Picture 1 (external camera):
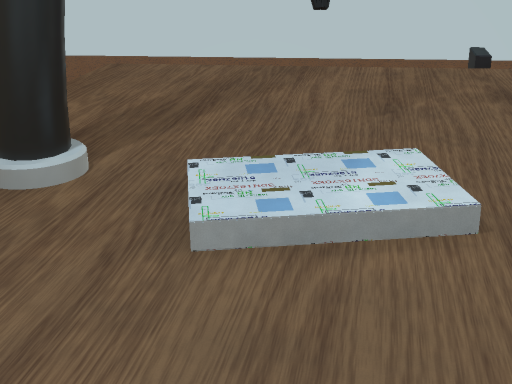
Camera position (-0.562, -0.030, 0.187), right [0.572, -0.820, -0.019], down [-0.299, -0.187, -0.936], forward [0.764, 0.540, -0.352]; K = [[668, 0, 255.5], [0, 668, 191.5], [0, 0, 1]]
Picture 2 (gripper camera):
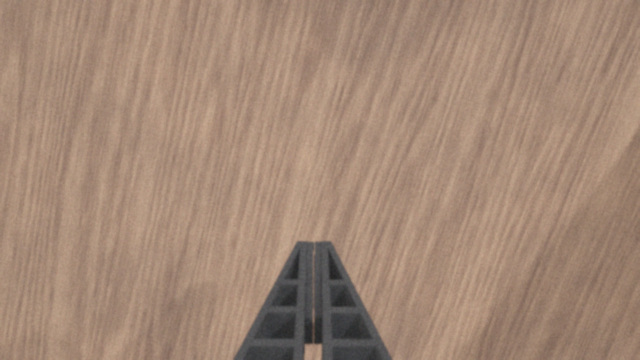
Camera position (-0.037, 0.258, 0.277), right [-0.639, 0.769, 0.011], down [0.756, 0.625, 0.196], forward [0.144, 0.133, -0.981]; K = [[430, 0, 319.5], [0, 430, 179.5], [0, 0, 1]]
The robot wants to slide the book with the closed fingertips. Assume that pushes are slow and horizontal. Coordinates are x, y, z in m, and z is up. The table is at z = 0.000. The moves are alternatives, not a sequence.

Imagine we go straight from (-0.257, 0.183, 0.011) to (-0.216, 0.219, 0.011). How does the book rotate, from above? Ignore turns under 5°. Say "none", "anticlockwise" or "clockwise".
clockwise

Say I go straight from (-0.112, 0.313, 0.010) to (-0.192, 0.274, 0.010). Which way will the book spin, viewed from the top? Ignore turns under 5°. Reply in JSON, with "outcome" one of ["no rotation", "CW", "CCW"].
{"outcome": "CCW"}

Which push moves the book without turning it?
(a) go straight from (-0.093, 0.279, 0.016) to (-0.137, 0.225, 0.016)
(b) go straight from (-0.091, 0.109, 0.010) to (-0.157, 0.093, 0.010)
(a)

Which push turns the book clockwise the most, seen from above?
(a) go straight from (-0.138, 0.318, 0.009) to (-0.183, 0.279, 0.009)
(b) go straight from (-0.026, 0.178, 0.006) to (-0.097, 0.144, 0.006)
(b)

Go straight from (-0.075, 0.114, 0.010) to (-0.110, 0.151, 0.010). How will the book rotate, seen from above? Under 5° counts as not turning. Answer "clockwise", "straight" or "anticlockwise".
straight

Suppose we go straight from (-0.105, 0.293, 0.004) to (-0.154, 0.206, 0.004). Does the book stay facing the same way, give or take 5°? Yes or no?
Yes
